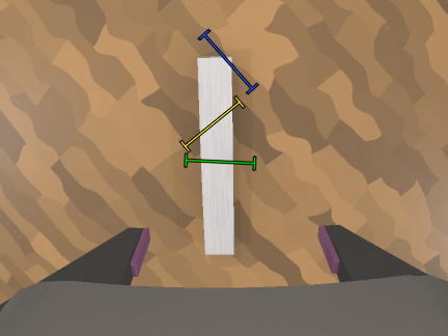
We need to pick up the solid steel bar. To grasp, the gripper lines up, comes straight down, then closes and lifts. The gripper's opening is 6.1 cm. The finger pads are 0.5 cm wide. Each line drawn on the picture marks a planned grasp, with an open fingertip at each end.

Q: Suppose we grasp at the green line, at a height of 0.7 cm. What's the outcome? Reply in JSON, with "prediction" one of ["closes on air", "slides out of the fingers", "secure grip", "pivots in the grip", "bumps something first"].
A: {"prediction": "secure grip"}
